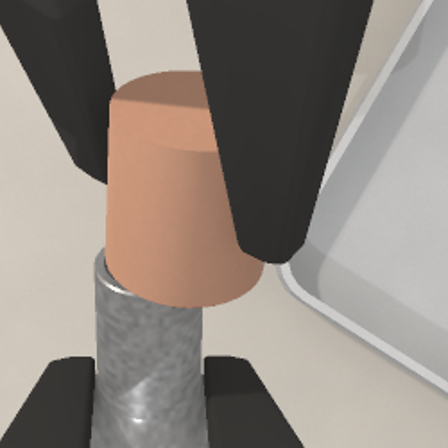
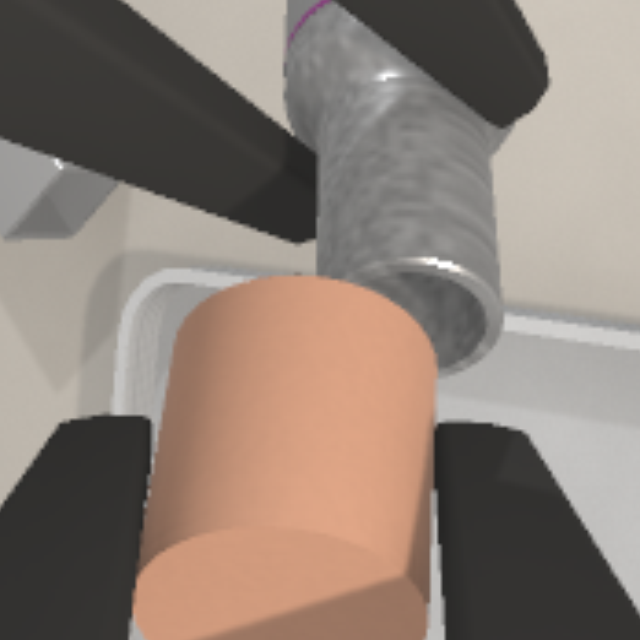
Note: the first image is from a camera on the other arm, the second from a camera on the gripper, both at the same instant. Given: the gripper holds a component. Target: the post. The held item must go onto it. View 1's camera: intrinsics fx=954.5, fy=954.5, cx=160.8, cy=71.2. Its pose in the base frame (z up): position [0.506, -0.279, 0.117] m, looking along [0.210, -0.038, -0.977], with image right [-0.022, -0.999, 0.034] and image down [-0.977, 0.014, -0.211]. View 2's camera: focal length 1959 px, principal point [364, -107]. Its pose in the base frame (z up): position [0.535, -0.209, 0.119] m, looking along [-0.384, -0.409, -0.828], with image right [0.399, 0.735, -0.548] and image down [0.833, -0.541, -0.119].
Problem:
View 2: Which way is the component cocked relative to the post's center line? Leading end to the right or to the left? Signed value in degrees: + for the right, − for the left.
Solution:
4
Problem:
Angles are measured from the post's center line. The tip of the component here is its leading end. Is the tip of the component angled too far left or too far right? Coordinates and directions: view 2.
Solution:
Too far right
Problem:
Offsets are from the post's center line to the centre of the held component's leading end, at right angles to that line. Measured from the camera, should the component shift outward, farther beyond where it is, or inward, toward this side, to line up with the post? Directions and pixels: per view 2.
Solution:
Outward
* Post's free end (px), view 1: [148, 261]
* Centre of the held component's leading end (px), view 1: [184, 257]
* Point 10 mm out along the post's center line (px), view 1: [148, 191]
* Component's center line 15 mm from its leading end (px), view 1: [192, 144]
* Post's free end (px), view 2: [409, 324]
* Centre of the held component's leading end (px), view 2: [305, 360]
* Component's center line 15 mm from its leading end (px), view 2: [286, 550]
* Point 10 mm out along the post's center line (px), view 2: [413, 440]
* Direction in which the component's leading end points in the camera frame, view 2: [0.06, -0.61, 0.79]
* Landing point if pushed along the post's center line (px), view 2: [306, 304]
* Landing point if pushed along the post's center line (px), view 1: [183, 294]
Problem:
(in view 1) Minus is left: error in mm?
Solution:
4.2 mm
